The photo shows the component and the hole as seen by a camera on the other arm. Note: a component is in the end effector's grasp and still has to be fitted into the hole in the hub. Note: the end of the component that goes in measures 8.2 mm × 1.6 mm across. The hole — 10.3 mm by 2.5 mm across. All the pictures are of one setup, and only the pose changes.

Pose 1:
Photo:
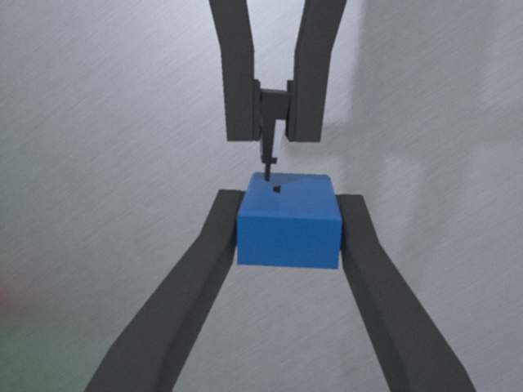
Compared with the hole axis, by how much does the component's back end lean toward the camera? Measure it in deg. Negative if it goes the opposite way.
-1
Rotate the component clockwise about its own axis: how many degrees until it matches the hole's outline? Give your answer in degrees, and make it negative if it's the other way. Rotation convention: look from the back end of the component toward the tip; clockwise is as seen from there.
7
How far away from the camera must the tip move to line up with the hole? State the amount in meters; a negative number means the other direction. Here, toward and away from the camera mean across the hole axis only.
-0.0038
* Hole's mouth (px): [276, 189]

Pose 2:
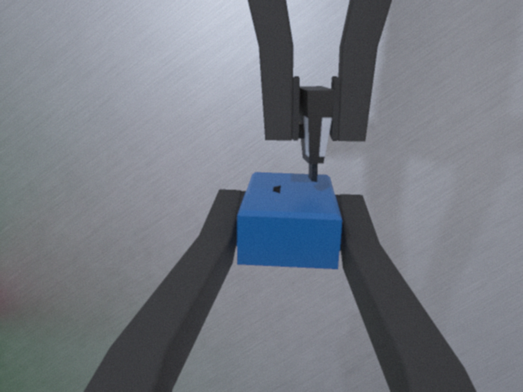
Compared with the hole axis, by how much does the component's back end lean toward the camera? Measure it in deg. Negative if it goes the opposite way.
0
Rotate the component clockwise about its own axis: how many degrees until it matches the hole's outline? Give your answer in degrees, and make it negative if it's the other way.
12
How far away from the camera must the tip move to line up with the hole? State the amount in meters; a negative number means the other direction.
0.0005
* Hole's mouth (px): [276, 189]

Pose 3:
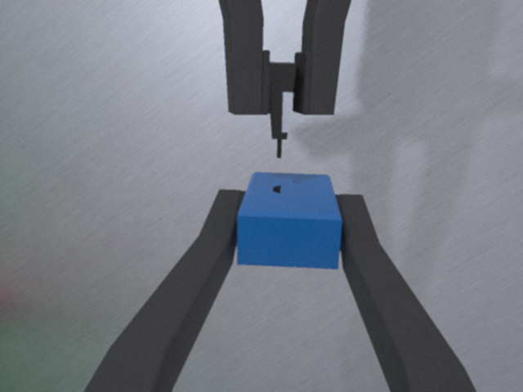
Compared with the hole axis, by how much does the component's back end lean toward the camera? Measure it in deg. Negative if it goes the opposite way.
0
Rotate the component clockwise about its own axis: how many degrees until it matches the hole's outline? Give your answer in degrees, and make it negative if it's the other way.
0
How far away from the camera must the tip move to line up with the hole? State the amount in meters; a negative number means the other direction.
0.0000
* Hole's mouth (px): [276, 189]

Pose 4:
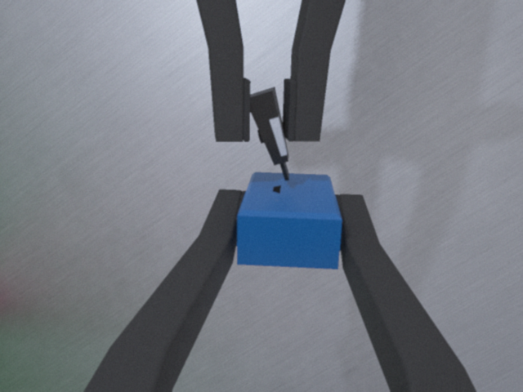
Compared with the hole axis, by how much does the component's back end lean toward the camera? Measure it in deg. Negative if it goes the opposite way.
-1
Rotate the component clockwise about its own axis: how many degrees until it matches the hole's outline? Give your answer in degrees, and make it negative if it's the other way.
0
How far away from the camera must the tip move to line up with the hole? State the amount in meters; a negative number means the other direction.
-0.0014
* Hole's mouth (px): [276, 189]

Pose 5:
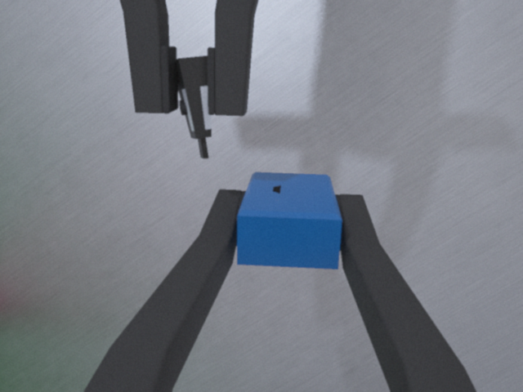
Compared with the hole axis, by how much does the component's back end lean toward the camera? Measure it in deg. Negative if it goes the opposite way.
-6
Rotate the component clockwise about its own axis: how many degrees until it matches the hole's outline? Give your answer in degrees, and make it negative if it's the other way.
22
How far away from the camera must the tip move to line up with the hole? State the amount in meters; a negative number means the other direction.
0.0075
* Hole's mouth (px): [276, 189]

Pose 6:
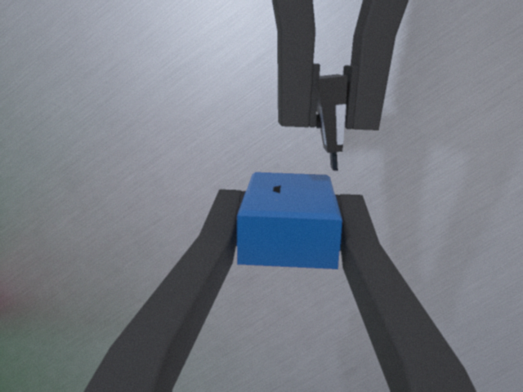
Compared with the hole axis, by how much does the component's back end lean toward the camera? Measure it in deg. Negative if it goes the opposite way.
0
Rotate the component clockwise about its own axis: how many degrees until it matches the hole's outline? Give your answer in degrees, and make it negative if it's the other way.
5
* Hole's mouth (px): [276, 189]

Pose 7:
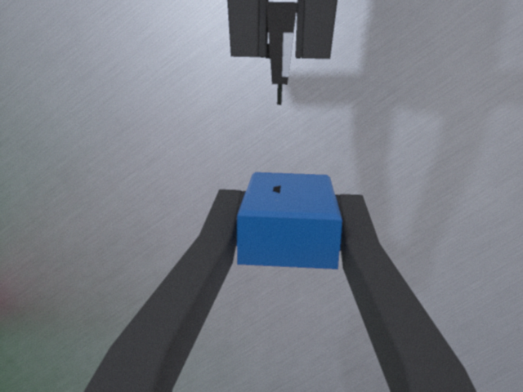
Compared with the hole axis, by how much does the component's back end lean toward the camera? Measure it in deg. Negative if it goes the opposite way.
0
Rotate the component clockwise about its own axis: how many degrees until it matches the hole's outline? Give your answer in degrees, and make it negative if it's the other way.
0
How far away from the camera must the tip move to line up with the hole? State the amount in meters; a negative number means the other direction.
0.0000
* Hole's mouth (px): [276, 189]
